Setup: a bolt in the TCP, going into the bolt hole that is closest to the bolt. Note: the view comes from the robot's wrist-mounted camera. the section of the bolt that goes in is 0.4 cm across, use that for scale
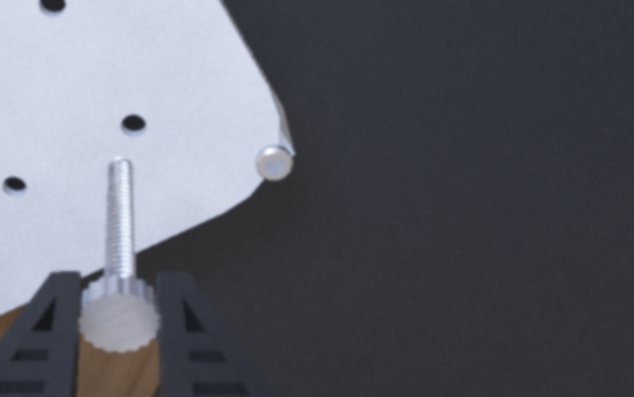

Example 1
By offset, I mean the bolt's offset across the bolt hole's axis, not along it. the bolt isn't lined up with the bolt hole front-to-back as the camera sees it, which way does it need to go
back, away from the camera
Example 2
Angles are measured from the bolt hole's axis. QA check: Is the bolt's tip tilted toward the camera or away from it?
The tip is tilted 3° toward the camera.
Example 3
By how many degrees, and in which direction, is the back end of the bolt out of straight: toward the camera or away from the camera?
3°, away from the camera
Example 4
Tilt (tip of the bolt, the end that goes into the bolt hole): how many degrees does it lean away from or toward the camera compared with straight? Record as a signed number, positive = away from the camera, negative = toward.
-3°
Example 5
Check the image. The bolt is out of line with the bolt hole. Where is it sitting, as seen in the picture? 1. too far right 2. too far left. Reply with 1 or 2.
2
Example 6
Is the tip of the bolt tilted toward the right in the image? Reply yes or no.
no
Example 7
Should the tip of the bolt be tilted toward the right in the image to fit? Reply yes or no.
yes
